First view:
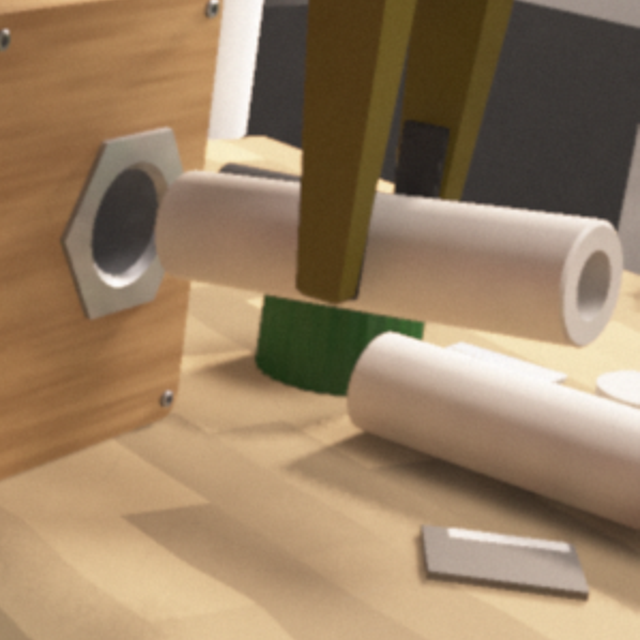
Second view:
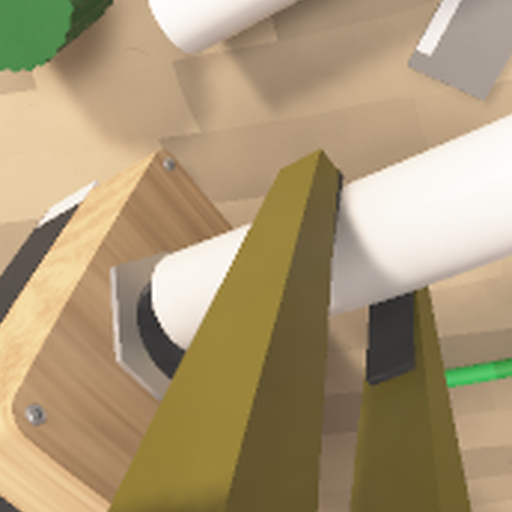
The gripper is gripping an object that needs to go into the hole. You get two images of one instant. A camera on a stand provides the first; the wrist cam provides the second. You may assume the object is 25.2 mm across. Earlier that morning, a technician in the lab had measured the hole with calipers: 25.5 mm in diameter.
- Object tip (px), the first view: [189, 225]
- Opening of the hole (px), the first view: [131, 224]
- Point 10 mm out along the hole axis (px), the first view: [166, 234]
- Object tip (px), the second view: [189, 302]
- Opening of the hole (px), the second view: [178, 332]
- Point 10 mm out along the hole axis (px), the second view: [207, 320]
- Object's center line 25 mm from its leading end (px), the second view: [269, 276]
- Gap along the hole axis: 10.8 mm
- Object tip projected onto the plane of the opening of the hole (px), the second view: [158, 316]
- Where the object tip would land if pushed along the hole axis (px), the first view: [150, 214]
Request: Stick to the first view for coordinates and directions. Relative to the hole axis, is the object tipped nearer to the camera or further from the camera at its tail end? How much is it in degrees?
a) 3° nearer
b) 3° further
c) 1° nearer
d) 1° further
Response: a
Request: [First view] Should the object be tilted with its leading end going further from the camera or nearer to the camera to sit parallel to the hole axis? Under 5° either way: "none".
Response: none
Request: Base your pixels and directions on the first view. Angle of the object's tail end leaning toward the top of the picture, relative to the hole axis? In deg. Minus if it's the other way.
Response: +6
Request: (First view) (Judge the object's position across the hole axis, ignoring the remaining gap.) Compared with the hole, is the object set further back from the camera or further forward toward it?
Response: Further back
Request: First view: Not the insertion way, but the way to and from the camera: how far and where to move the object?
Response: 6.6 mm closer to the camera
